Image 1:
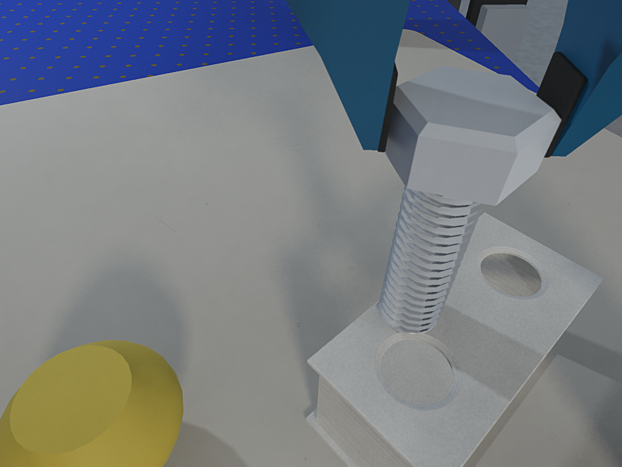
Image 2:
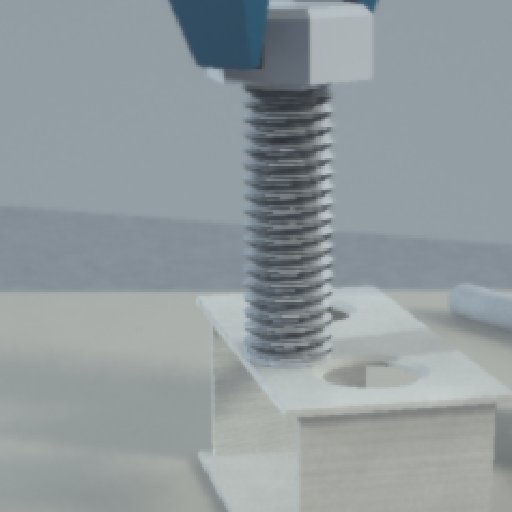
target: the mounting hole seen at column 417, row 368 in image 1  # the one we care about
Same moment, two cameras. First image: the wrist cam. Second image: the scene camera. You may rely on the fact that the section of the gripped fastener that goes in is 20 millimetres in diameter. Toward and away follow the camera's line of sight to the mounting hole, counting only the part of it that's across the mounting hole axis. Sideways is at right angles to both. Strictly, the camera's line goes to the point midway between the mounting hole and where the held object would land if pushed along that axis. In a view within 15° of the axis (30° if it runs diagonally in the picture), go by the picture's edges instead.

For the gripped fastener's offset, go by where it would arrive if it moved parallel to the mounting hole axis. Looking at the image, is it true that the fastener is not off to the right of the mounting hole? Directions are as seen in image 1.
Yes

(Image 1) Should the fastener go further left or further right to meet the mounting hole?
right

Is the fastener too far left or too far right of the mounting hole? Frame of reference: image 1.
left

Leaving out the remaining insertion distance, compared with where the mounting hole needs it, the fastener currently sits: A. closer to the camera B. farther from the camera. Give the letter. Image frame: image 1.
B

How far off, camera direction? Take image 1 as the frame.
18.8 mm too far from the camera.
